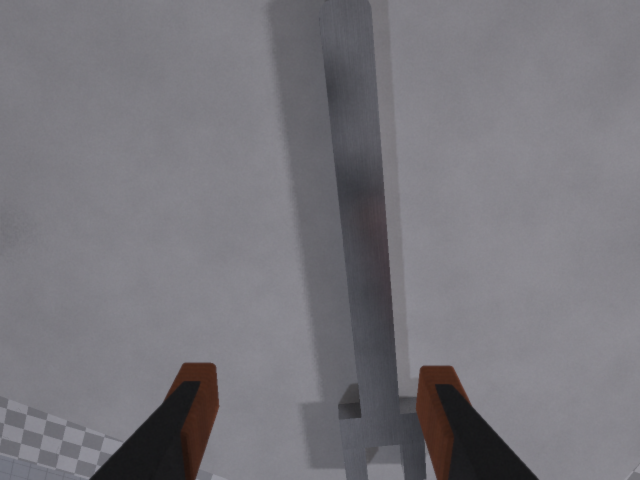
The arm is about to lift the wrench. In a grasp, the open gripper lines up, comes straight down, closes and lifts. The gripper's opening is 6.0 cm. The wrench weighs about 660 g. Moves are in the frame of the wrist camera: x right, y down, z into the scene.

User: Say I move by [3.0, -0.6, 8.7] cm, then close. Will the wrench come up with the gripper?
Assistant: No.

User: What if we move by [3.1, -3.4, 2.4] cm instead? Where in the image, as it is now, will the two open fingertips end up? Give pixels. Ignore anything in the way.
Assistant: [321, 267] and [488, 269]

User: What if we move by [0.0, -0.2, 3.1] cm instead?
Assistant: [238, 350] and [398, 352]

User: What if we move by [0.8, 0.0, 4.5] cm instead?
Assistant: [264, 348] and [412, 350]

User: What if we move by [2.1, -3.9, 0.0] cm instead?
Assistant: [288, 256] and [487, 258]

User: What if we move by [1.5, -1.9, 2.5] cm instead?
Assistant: [277, 309] and [443, 311]

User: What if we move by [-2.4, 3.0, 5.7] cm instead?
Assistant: [194, 411] and [332, 412]

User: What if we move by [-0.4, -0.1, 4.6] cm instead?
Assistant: [235, 344] and [382, 346]
